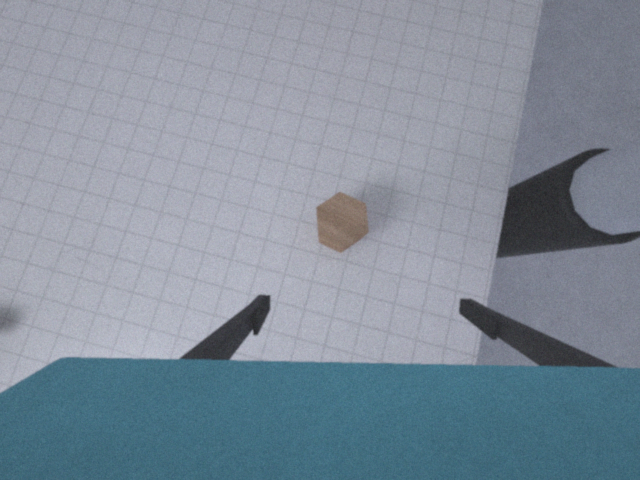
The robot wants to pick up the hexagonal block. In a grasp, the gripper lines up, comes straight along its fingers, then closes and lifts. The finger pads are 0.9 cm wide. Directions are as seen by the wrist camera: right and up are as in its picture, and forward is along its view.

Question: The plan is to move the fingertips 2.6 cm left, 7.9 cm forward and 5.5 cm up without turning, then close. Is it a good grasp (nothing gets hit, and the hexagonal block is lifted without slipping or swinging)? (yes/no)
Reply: yes
